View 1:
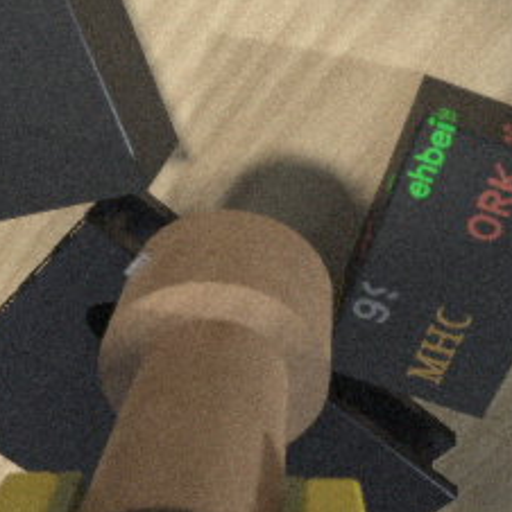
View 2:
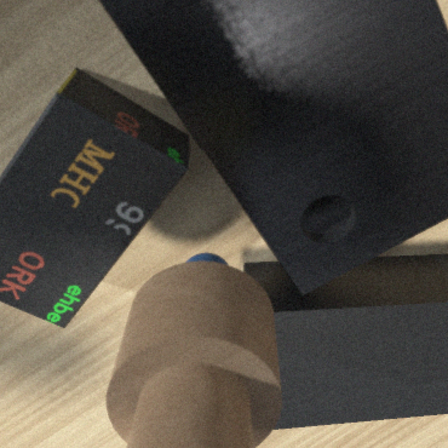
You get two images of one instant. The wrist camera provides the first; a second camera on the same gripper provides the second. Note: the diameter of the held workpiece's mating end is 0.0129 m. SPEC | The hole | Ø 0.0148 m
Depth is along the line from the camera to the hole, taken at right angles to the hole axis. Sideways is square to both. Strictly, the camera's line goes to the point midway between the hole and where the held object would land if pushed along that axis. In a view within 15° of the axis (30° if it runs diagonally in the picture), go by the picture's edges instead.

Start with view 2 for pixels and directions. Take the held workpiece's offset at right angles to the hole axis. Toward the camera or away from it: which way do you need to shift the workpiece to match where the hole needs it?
Toward
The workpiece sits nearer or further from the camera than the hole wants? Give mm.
Further, 6 mm.
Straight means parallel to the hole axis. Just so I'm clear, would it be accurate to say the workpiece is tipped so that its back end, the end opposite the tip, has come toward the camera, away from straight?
Yes
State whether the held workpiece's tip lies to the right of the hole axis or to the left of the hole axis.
left
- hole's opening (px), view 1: (116, 333)
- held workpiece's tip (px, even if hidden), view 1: (242, 245)
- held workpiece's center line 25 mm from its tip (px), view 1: (224, 331)
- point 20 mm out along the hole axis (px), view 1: (76, 404)
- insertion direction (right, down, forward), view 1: [0.08, -0.46, 0.88]
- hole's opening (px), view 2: (328, 219)
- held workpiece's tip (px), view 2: (206, 272)
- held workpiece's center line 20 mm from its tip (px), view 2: (200, 336)
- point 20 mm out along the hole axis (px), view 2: (354, 275)
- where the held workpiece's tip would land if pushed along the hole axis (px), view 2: (206, 269)
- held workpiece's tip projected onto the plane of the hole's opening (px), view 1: (244, 242)
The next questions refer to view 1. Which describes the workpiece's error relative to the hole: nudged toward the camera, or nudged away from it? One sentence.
It's nudged toward the camera.
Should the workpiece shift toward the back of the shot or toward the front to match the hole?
Toward the back
